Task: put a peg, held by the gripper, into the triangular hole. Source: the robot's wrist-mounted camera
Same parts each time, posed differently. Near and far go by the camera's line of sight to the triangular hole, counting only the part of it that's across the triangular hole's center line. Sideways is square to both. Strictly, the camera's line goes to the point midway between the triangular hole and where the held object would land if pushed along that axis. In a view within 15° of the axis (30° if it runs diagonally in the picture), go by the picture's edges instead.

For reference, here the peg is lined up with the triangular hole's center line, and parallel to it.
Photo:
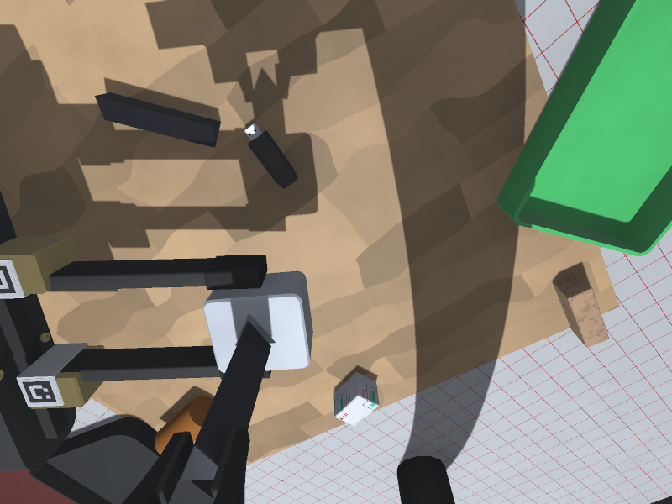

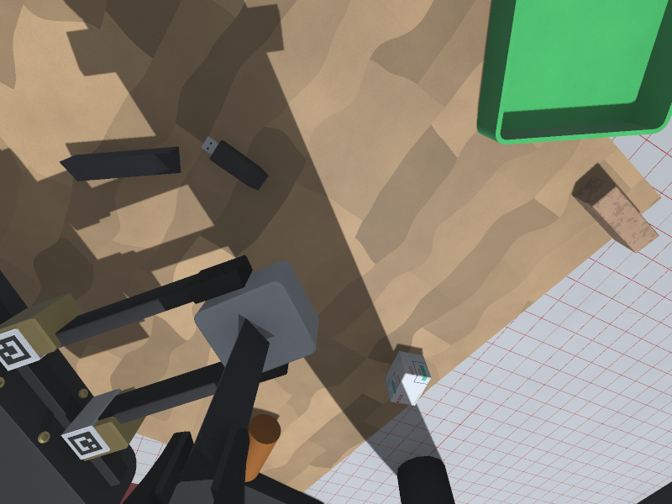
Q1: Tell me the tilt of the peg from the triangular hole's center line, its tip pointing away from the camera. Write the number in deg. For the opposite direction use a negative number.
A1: -1

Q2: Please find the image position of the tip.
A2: [249, 335]

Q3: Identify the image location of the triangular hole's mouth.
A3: [250, 333]

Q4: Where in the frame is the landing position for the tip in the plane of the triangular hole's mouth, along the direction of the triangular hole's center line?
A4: [250, 334]

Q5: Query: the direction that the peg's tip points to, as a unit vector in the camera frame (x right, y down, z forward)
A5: [-0.01, -0.39, 0.92]

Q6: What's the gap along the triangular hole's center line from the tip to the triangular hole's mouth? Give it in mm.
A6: 1 mm
